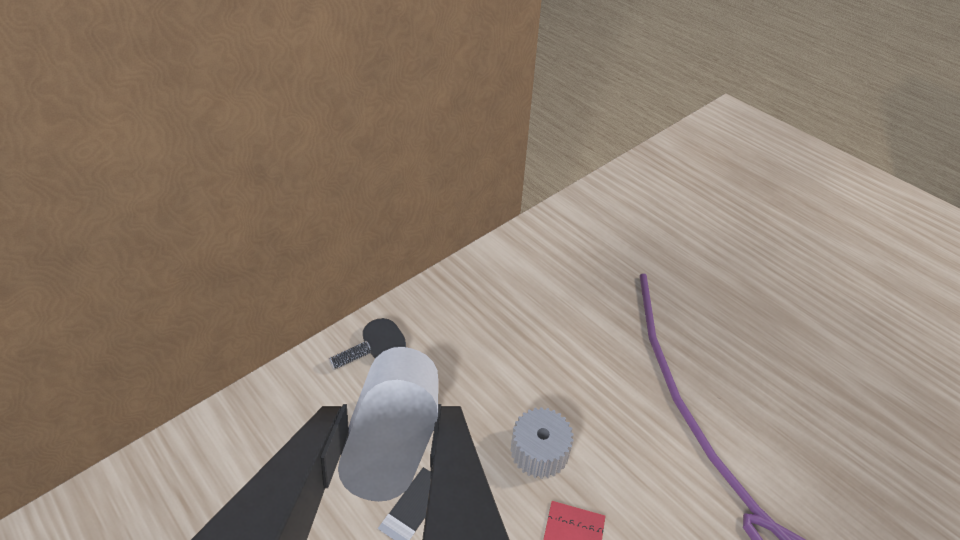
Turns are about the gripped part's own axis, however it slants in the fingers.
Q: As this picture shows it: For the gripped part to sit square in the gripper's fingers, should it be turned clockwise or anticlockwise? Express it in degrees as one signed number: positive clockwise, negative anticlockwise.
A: -22
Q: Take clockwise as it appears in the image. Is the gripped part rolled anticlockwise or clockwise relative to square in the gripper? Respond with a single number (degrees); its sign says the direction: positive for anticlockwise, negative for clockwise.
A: -22
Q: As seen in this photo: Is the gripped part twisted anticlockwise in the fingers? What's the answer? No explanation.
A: no
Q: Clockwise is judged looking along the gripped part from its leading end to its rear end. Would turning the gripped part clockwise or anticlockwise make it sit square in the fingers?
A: clockwise
